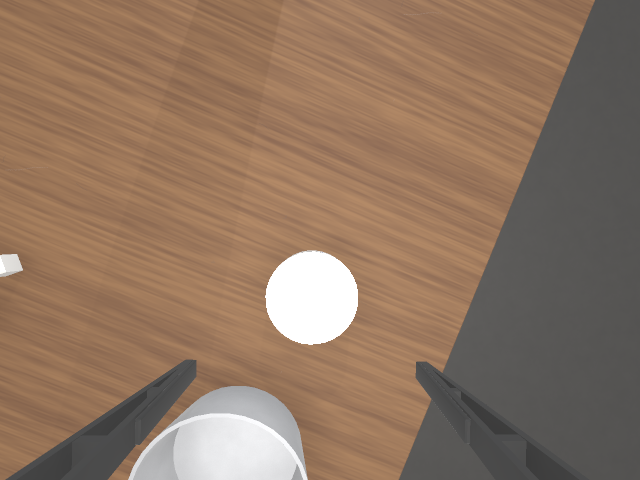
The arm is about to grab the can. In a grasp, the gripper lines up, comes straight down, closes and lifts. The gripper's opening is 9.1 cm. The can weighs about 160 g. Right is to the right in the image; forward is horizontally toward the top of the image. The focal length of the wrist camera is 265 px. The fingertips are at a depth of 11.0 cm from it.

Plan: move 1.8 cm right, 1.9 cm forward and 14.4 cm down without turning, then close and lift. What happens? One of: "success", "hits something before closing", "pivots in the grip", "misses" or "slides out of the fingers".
hits something before closing

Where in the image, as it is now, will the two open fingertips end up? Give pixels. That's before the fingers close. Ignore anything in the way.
(280, 274) and (375, 275)

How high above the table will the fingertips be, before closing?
2.4 cm
